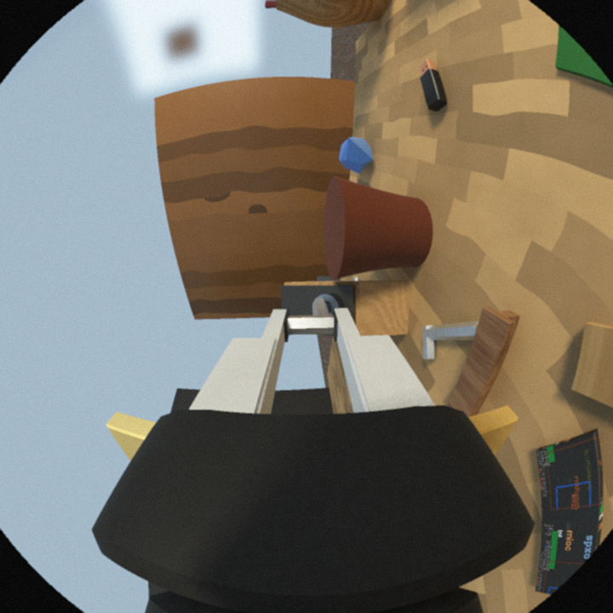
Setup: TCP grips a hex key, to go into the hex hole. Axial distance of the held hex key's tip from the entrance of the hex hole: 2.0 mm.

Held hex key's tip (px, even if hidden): (319, 303)
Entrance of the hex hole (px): (325, 308)
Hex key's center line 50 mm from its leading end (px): (323, 324)
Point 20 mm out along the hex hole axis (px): (313, 312)
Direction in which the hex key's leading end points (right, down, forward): [0.01, -0.22, 0.98]
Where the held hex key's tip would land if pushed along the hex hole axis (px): (320, 303)
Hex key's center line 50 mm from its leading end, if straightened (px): (281, 314)
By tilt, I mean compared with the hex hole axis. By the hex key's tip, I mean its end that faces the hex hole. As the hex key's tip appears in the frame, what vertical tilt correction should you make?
Tip tilted down
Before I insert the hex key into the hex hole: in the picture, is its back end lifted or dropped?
Dropped
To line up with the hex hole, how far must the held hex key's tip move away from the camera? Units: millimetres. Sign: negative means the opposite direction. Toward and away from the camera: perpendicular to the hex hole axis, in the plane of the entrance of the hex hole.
-2.7
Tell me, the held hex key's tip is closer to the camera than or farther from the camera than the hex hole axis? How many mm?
Farther, 2.7 mm
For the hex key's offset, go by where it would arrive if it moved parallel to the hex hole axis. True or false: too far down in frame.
False
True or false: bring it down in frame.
True
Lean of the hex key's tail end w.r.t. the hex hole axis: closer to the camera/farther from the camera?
Closer
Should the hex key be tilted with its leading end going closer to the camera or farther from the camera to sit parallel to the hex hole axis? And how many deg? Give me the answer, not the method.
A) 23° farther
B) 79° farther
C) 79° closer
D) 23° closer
D
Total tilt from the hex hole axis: 26°
